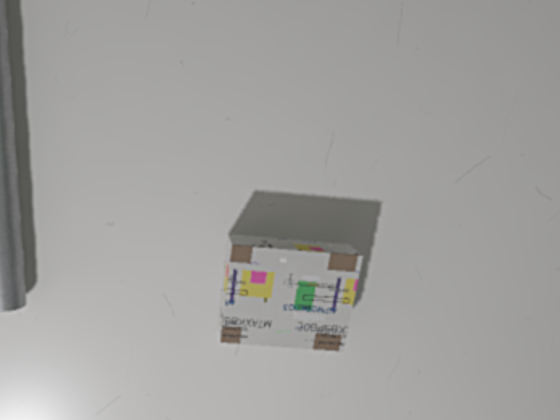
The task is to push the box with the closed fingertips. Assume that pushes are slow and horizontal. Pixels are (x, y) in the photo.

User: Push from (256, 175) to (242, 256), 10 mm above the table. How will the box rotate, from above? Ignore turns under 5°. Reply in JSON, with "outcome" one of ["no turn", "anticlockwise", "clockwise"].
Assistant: {"outcome": "anticlockwise"}
